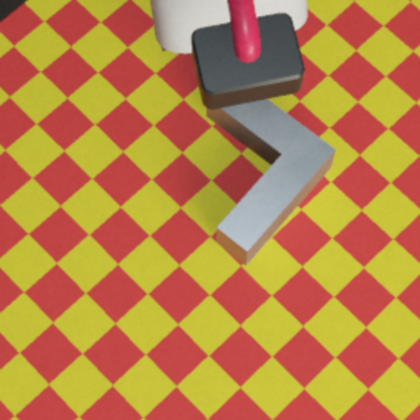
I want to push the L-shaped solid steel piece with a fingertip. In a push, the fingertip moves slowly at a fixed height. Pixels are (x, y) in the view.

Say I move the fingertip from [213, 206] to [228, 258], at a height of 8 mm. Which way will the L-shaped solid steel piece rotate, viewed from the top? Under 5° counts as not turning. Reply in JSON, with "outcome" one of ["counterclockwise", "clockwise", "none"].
{"outcome": "counterclockwise"}
